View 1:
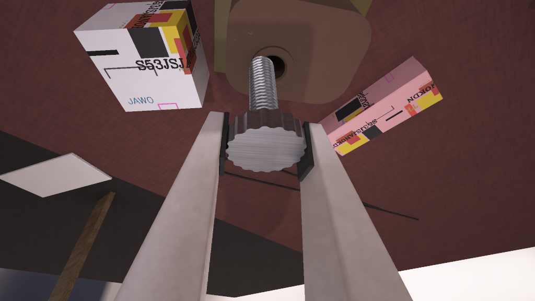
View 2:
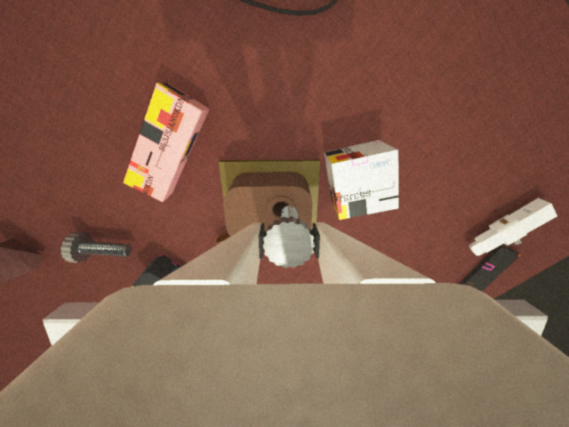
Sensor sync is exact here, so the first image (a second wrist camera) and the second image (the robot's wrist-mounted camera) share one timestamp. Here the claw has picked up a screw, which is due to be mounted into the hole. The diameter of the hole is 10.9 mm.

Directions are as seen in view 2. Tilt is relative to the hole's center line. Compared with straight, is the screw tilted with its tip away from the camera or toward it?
It's tilted with its tip away from the camera.
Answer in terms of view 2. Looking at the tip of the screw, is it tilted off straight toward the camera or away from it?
Away
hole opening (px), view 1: (272, 69)
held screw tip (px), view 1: (261, 66)
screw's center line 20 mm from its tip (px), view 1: (263, 101)
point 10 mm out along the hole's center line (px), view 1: (273, 82)
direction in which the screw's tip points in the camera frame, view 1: [-0.05, -0.82, 0.57]
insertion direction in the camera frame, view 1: [-0.04, -0.76, 0.65]
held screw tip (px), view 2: (289, 212)
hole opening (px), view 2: (281, 210)
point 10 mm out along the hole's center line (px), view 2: (281, 217)
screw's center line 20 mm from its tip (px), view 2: (289, 226)
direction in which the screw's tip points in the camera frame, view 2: [0.02, -0.36, 0.93]
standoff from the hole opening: 1 mm
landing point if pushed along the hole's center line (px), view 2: (289, 211)
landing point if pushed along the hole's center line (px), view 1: (261, 64)
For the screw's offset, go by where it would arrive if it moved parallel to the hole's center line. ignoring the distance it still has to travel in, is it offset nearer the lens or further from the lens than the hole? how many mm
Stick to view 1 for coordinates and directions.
nearer the lens, 2 mm
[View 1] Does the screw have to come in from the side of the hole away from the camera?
No
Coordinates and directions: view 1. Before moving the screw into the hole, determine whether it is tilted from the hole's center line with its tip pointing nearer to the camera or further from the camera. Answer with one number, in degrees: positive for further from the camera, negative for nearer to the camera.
-6
